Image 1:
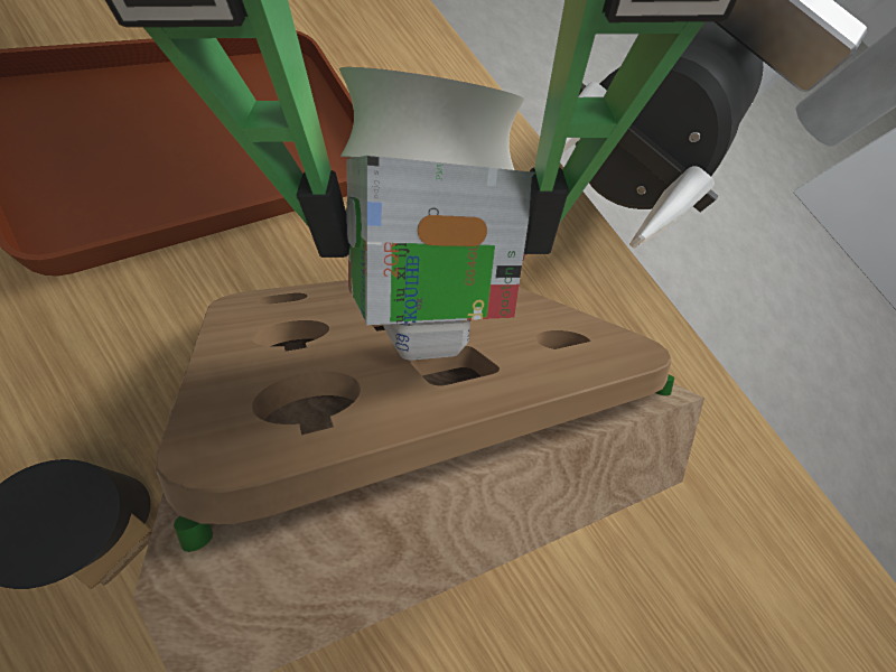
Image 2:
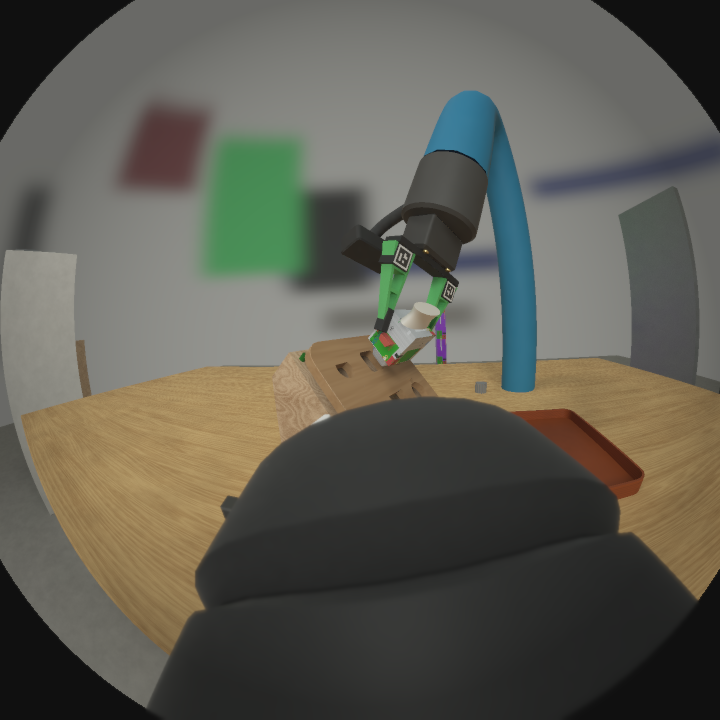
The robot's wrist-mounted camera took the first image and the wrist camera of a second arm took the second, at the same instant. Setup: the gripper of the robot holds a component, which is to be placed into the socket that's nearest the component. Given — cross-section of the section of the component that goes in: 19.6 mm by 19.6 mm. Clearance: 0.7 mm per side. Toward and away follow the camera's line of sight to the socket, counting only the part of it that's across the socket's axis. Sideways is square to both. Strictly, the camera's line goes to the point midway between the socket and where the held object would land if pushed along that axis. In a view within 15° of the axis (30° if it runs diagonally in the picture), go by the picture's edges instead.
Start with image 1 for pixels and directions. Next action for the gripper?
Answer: Tilt the component's tail end 5° left, pivoting on its tip. Turn it 4° counterclockwise, as seen from its tail end. Move the component 7.9 mm right. Then guide it straight in.
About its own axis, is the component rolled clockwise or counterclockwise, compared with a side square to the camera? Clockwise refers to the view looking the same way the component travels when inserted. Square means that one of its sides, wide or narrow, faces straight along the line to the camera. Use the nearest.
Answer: counterclockwise
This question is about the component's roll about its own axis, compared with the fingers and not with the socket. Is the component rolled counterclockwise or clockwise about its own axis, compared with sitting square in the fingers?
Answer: counterclockwise
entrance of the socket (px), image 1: (452, 363)
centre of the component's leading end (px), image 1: (423, 346)
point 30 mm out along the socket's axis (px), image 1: (452, 256)
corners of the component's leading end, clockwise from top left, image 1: (389, 337), (441, 334), (461, 355), (403, 360)
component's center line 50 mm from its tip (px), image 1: (435, 145)
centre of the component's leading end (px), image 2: (382, 358)
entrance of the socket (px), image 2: (371, 360)
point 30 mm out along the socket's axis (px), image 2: (394, 338)
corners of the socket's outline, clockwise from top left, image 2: (358, 353), (371, 350), (384, 368), (372, 372)
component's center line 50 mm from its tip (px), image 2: (418, 319)
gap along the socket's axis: 5.5 mm
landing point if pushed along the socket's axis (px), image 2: (378, 362)
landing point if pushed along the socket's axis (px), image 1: (424, 364)
